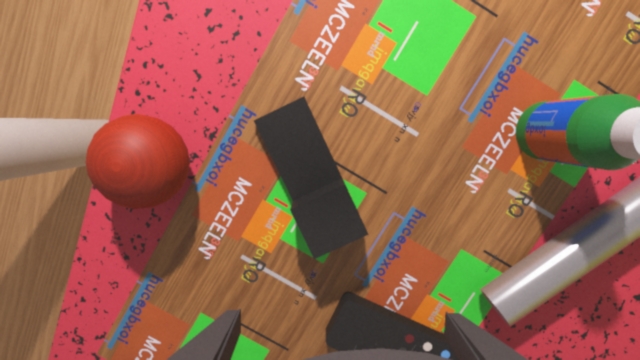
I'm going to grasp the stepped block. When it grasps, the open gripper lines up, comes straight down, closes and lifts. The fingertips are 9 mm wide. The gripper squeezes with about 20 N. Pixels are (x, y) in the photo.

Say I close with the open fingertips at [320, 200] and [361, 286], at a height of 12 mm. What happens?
A finger hits the stepped block on the way in.
